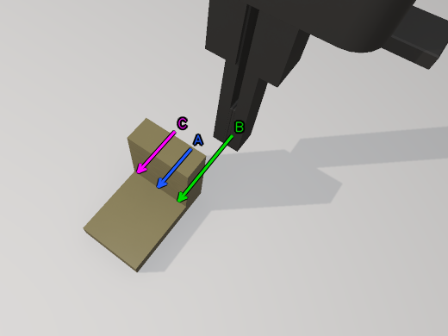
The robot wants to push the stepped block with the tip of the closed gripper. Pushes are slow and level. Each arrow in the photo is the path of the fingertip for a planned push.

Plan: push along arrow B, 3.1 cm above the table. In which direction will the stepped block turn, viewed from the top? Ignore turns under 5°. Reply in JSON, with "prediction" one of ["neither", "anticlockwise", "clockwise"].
{"prediction": "clockwise"}

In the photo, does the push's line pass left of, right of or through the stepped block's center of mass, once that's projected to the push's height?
Right of it

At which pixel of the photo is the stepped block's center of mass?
(155, 186)
